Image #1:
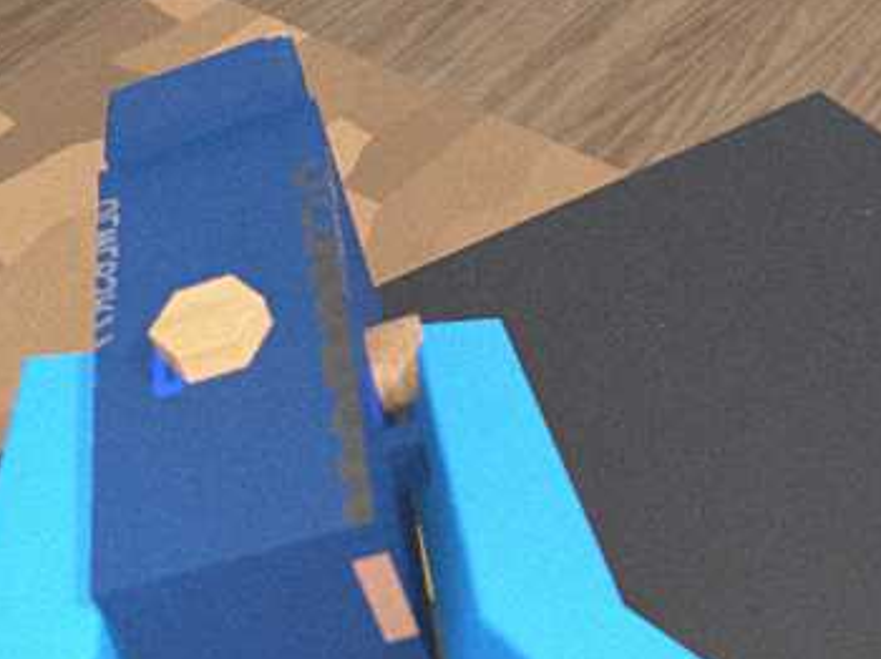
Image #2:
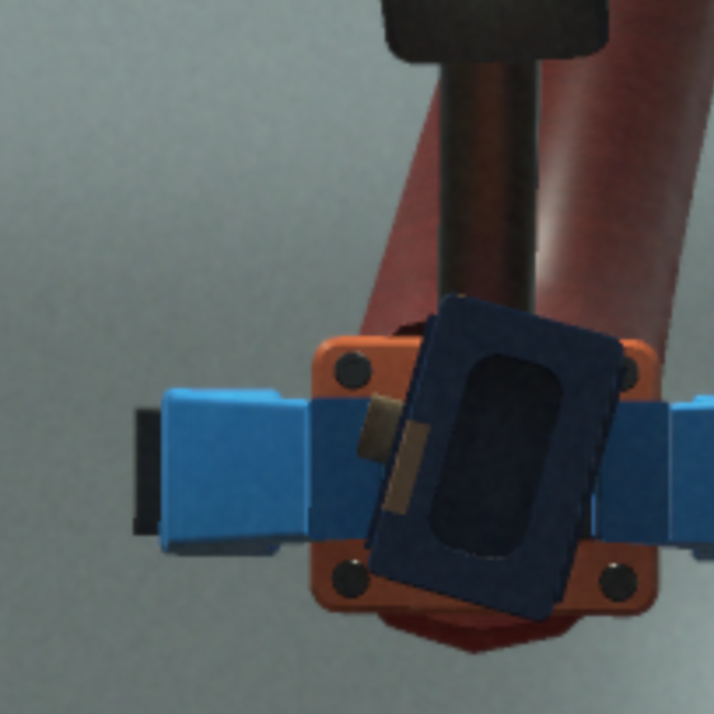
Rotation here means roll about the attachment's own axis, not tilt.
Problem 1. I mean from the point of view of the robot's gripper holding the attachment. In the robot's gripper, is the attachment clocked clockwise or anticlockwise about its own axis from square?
Anticlockwise

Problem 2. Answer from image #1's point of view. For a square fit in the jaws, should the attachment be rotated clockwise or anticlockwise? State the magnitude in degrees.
15° clockwise

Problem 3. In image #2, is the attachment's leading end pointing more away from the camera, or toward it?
Toward

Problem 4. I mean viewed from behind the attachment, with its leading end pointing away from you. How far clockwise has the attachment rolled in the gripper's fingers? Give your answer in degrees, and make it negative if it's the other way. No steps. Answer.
-15
